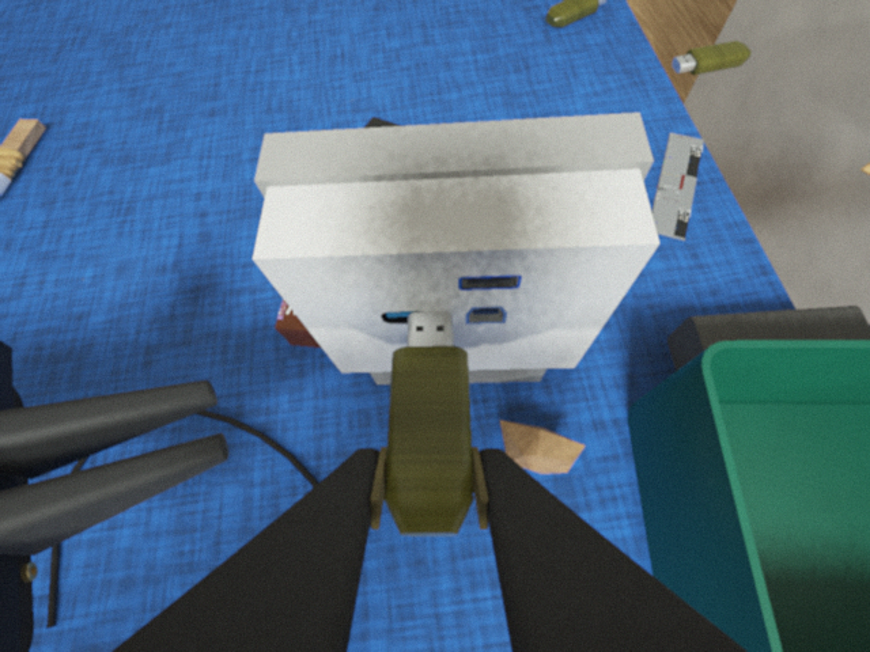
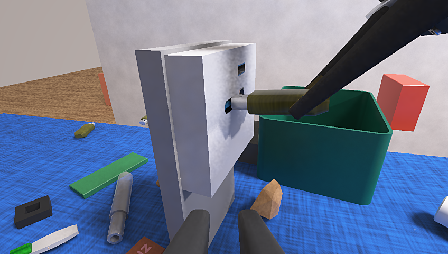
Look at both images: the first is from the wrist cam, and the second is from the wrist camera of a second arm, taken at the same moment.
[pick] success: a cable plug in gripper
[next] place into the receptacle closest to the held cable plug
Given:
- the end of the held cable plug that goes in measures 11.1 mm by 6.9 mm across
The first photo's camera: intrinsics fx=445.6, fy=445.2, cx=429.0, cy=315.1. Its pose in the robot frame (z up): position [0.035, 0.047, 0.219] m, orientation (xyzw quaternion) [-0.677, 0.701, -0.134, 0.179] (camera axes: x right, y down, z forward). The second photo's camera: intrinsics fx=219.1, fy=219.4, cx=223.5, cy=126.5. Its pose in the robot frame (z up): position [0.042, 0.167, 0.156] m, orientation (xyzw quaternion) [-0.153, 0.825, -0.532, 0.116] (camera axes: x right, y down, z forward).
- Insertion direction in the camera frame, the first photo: [0.00, -0.90, 0.43]
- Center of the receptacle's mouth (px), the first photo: (404, 317)
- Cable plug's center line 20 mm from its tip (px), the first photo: (429, 393)
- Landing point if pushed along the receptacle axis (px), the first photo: (430, 316)
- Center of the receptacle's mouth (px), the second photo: (229, 105)
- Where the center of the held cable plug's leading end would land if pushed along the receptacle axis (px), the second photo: (233, 101)
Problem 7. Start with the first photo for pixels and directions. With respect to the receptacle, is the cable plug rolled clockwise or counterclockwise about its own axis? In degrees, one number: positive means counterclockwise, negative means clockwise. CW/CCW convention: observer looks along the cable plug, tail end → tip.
-1
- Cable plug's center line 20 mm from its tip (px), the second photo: (268, 102)
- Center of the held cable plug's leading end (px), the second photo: (234, 101)
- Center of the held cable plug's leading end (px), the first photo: (430, 318)
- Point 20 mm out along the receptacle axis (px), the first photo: (401, 394)
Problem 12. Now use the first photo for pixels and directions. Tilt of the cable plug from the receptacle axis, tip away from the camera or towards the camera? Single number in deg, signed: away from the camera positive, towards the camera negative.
5
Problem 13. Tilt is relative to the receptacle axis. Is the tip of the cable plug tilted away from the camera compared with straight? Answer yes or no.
yes
